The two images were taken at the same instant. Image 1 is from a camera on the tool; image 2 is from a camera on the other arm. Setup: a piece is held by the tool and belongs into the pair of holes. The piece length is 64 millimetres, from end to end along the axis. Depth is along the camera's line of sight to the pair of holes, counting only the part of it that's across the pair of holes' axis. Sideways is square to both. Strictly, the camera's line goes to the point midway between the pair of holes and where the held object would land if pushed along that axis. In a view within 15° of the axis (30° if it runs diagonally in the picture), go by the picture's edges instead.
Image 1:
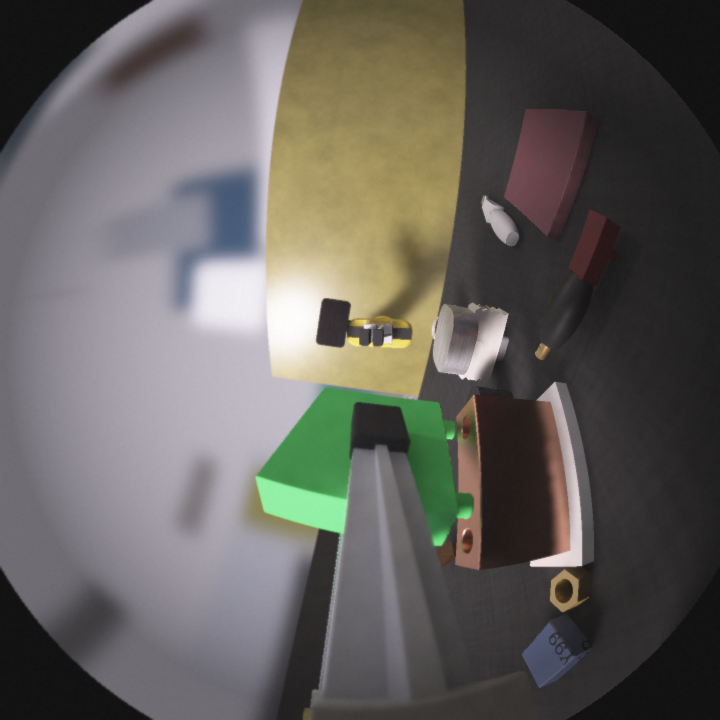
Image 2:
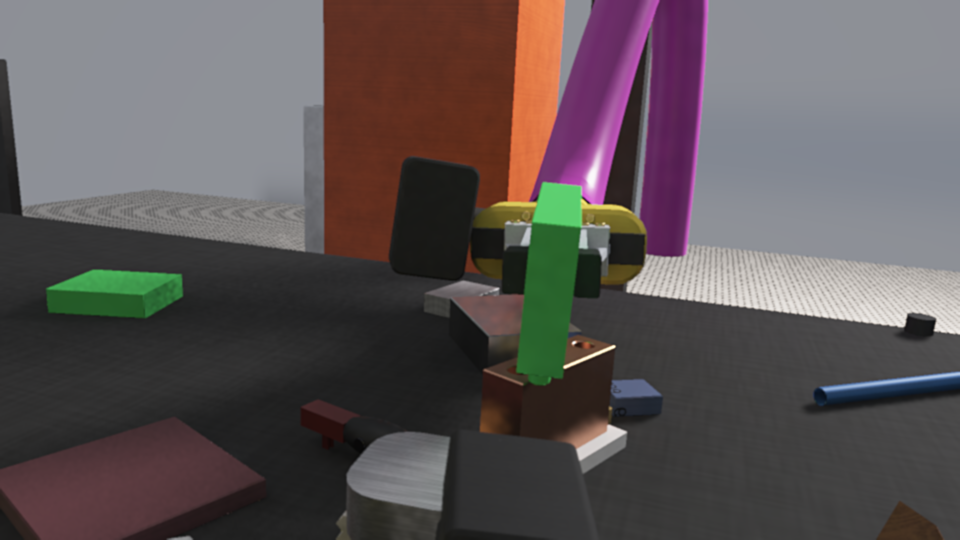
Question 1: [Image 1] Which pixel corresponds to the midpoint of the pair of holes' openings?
x=468, y=481
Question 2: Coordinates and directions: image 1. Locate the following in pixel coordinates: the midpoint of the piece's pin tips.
x=461, y=461
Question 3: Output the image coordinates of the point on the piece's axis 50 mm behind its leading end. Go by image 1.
x=333, y=444
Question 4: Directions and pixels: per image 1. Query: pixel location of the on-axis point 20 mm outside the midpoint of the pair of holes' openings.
x=417, y=479
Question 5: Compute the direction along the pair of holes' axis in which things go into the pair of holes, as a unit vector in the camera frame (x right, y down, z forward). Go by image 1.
[0.99, 0.13, -0.05]
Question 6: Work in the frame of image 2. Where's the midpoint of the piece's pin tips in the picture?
x=542, y=354
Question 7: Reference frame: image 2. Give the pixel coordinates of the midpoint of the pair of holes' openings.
x=553, y=356
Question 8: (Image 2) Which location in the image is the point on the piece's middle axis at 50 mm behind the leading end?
x=555, y=237
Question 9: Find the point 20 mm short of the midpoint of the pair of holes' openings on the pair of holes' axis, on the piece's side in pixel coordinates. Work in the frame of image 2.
x=556, y=310
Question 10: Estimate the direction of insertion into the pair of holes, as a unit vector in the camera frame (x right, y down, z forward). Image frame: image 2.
[-0.05, 0.97, 0.23]
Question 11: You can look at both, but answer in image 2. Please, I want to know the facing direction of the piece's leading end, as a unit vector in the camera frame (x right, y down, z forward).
[-0.07, 0.94, 0.33]
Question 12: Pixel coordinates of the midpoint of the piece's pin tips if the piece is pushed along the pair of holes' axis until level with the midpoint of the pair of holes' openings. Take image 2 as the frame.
x=541, y=361
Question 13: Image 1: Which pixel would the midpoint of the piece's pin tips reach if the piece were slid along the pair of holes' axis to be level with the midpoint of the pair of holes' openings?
x=467, y=461
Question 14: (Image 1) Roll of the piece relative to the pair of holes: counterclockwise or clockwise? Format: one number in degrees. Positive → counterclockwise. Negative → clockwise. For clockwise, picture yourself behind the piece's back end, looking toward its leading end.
34.3
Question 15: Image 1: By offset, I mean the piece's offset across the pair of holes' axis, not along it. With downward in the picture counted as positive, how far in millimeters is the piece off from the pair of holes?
-7.7 mm
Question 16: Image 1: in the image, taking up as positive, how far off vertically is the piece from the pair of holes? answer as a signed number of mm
+7.7 mm
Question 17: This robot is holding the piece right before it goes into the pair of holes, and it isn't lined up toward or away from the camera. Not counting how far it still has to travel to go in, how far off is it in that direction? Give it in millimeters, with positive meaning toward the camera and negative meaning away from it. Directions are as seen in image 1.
-1.9 mm
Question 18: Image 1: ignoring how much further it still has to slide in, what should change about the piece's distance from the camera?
make it closer
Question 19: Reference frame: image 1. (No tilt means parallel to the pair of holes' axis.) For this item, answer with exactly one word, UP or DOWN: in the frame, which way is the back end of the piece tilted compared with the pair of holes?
UP
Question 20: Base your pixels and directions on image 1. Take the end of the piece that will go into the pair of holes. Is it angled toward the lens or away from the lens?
Toward the lens
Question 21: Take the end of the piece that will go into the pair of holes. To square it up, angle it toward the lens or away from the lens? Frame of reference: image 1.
Away from the lens
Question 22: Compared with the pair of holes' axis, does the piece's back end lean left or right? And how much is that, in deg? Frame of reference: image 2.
right, 2.1 deg
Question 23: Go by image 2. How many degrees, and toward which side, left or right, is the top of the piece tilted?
2.1 degrees, right
